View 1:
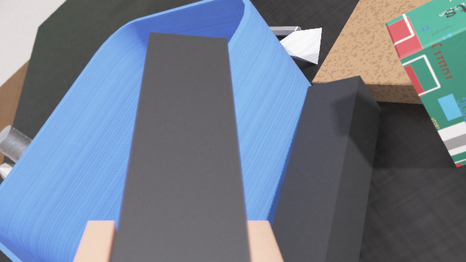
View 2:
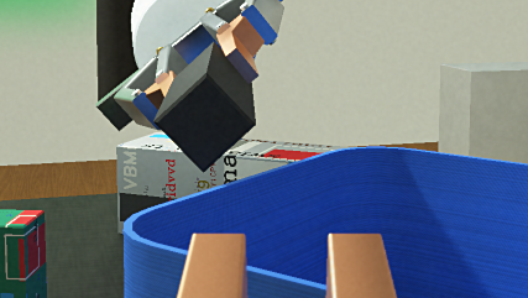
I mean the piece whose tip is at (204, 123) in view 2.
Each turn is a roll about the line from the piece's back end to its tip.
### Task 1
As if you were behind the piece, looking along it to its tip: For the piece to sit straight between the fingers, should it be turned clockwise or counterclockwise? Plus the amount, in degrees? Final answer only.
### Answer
4° counterclockwise
